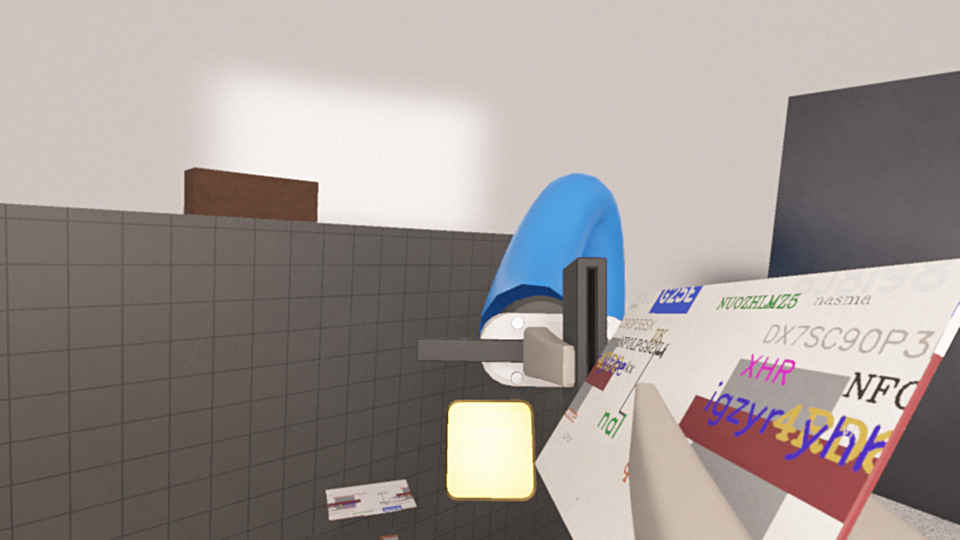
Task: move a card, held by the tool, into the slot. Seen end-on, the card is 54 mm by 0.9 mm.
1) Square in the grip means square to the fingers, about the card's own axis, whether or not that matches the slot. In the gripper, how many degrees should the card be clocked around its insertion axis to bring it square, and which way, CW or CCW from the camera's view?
32° CCW
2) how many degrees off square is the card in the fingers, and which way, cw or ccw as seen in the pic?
32° cw
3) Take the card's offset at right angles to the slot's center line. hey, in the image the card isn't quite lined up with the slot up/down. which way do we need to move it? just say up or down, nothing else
up
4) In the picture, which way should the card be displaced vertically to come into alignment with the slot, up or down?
Up
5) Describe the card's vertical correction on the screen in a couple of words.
Move it up
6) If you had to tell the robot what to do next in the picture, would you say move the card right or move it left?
I'd say move it right.
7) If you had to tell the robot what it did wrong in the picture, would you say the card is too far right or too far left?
I'd say it's too far left.
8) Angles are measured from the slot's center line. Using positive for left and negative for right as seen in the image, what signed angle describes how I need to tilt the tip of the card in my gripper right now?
-7°
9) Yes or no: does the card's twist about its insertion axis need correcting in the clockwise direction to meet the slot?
No
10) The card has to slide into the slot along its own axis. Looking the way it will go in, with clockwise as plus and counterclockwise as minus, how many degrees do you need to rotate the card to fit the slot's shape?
-32°
